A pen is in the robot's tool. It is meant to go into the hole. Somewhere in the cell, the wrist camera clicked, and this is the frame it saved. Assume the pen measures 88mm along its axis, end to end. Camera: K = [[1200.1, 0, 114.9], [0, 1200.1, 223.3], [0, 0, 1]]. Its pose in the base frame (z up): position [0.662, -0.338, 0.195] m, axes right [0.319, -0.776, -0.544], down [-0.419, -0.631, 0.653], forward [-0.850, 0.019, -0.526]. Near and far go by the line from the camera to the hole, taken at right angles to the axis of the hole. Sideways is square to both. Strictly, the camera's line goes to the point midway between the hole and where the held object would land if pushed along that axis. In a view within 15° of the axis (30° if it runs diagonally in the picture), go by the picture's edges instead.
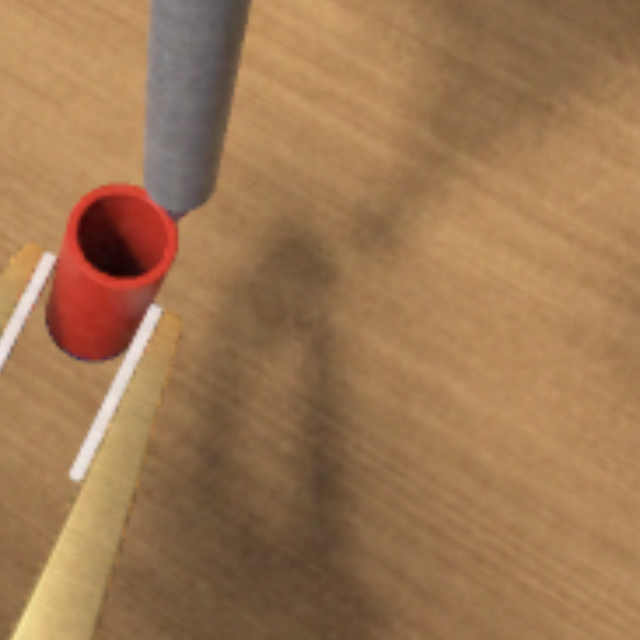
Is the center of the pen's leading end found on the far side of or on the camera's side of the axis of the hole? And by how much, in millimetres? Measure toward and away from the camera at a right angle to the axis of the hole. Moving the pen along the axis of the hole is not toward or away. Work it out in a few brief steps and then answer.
Leading end at (175, 219), hole at (123, 234)
Gap along the axis ≈ 17.7 mm
Pushed straight in, it lands at (156, 260)
Its miss has a component of 10.9 px towards the camera
Scale that way ≈ 5.47 px/mm
Offset = 10.9 / 5.47 = 2.0 mm
Final answer: Camera's side, 2.0 mm

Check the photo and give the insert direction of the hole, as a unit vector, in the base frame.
[-0.98, -0.12, -0.16]

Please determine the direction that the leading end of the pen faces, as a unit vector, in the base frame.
[-0.94, -0.21, -0.27]

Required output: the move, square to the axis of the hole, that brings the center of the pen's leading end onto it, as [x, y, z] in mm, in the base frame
[-0.8, 7.0, -0.3]

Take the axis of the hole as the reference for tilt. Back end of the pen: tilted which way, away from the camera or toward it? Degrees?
Toward the camera, 5°

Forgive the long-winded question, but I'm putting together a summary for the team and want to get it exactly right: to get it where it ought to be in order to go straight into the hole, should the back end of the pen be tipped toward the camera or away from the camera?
Away
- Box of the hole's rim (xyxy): [77, 192, 168, 277]
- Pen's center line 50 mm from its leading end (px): (192, 68)
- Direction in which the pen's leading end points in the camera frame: [0.01, 0.35, 0.94]
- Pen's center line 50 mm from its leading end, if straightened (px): (252, 54)
